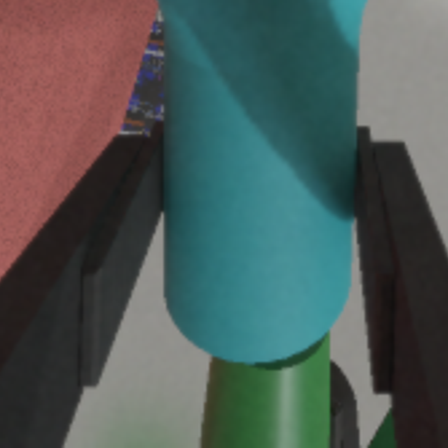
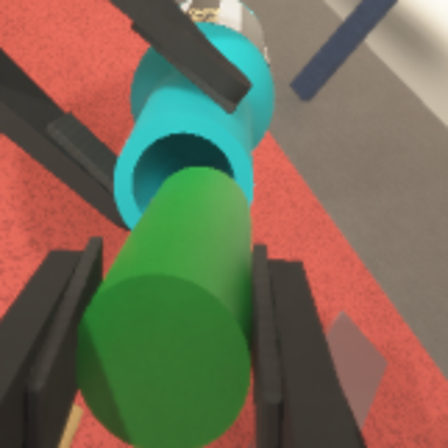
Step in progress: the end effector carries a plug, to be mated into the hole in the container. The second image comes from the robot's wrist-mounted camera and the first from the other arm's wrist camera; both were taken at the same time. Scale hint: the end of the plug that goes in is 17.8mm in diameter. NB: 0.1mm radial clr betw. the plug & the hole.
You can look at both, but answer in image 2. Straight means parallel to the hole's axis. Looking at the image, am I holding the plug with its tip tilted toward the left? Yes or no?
No
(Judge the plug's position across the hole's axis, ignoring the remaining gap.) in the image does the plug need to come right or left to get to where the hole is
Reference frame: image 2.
left
